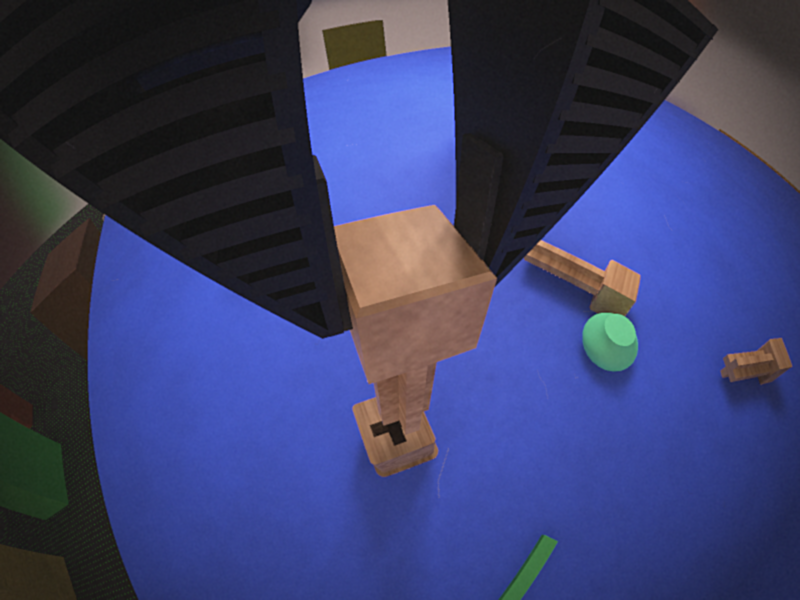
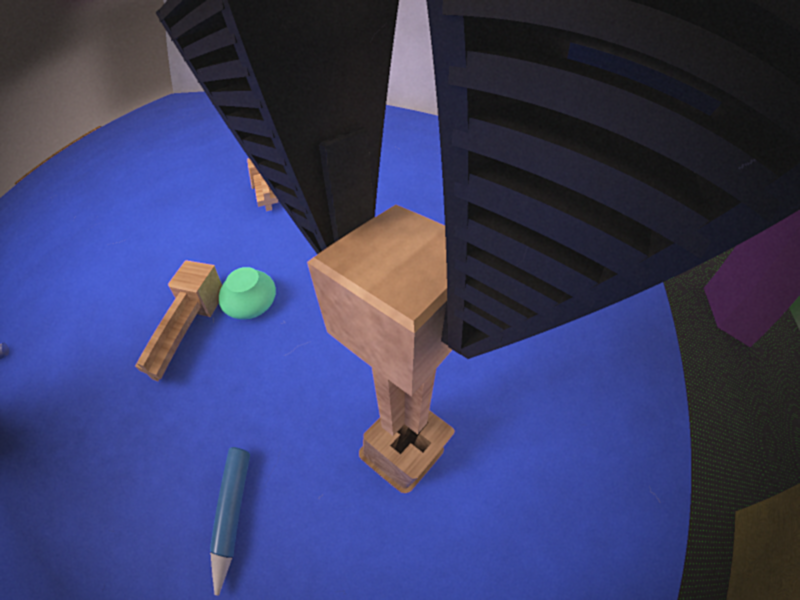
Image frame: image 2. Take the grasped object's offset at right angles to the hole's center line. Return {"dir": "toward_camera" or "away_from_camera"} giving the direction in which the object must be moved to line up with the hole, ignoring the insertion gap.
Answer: {"dir": "toward_camera"}

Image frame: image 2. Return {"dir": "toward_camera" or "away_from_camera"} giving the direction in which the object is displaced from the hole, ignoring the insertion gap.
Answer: {"dir": "away_from_camera"}

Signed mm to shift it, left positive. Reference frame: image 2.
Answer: -4.8 mm

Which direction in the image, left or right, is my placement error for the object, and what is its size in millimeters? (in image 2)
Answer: Left, 4.8 mm

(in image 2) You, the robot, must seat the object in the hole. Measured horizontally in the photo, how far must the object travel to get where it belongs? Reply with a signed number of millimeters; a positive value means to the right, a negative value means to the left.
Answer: +4.8 mm

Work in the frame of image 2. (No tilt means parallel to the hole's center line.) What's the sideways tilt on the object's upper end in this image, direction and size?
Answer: Left, 6°
